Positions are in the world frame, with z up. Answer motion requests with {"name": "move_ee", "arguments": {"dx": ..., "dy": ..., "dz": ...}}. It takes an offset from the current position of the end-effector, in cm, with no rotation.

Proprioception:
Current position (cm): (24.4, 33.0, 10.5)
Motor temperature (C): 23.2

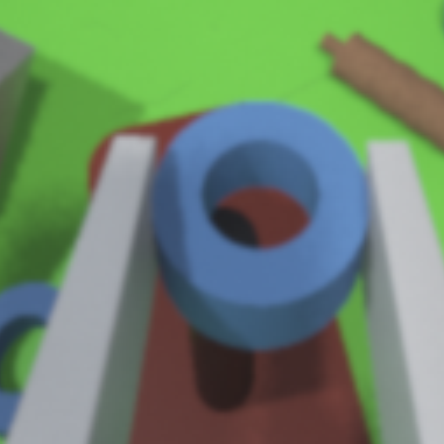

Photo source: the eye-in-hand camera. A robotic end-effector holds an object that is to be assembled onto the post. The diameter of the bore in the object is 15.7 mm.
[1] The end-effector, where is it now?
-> (24.4, 33.0, 10.5)
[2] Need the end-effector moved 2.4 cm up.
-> {"name": "move_ee", "arguments": {"dx": 0.0, "dy": 0.0, "dz": 2.4}}
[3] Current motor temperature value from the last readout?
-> 23.2 C
